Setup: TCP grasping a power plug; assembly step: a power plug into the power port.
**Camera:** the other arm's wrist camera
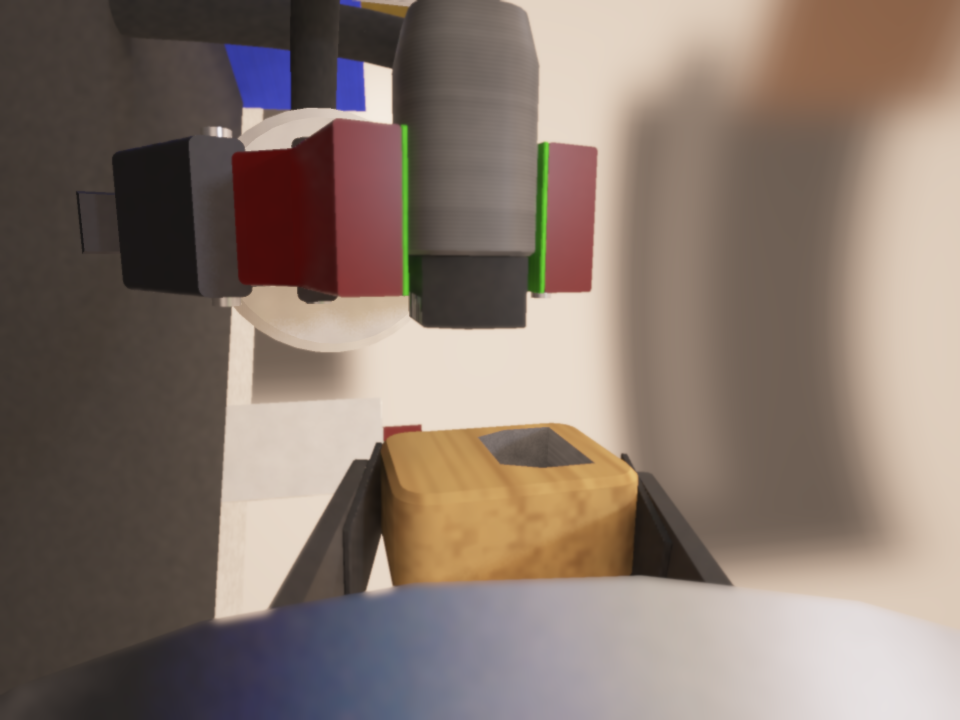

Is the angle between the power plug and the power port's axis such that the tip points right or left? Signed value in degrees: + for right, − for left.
0.0
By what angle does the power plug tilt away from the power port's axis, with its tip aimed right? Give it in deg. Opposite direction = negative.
0.0
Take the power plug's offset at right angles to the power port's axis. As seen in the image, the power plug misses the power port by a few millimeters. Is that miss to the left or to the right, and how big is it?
To the left, 10.9 mm
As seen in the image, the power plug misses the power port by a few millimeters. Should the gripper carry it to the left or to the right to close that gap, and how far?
To the right, 10.9 mm
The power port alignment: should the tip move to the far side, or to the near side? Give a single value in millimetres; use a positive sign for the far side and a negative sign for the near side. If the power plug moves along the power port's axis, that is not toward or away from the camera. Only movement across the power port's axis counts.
+6.5
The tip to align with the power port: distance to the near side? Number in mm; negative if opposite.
-6.5
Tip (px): [461, 321]
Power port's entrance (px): [529, 446]
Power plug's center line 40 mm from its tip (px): [463, 27]
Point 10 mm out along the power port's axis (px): [531, 386]
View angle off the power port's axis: 71.1 degrees
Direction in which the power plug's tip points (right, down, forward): [-0.01, 0.99, 0.17]
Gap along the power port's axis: 21.1 mm
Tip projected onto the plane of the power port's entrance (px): [460, 458]
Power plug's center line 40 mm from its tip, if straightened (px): [463, 27]
